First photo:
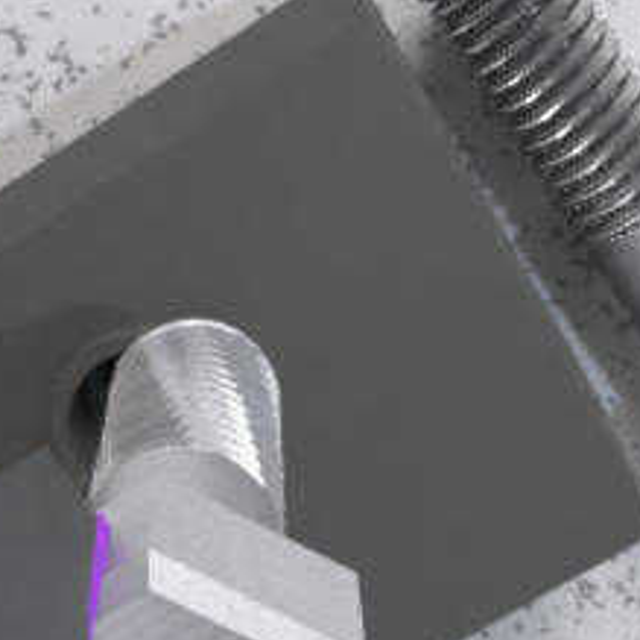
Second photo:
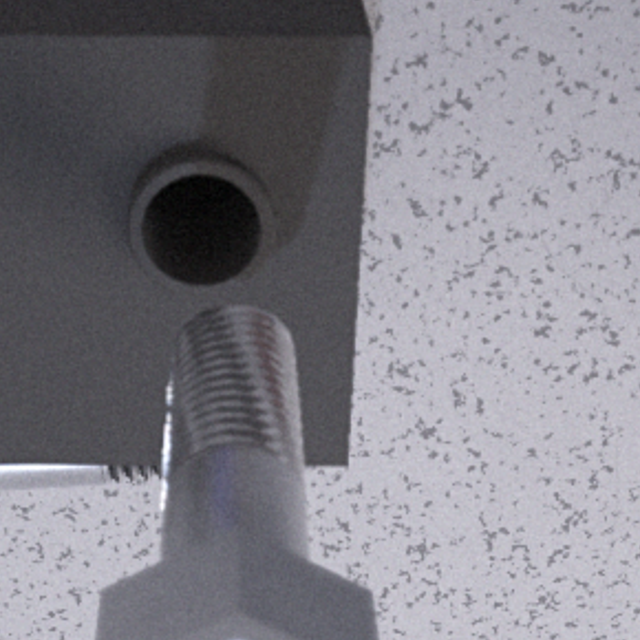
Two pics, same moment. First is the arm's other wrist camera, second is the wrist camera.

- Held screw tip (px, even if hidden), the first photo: (195, 399)
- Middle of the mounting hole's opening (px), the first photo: (146, 425)
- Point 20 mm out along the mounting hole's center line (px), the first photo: (135, 494)
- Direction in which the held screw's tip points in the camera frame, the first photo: [0.01, -0.45, 0.89]
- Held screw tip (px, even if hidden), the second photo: (233, 355)
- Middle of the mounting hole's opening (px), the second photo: (201, 231)
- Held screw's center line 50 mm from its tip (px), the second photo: (235, 588)
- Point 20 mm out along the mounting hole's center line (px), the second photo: (199, 295)
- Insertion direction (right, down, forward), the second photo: [0.00, -0.54, 0.84]
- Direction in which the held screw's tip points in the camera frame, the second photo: [0.00, -0.54, 0.84]
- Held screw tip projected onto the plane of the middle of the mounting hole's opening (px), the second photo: (232, 294)
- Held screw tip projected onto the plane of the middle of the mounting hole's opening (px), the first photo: (200, 343)
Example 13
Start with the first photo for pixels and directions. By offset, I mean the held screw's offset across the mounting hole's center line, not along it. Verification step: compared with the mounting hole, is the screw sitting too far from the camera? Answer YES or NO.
NO
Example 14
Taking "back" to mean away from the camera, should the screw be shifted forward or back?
back
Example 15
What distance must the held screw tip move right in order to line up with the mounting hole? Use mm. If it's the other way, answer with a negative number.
-4.4
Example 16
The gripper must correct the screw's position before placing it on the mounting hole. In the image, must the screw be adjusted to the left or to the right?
To the left
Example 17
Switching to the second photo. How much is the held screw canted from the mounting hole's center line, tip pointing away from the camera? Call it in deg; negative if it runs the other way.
0
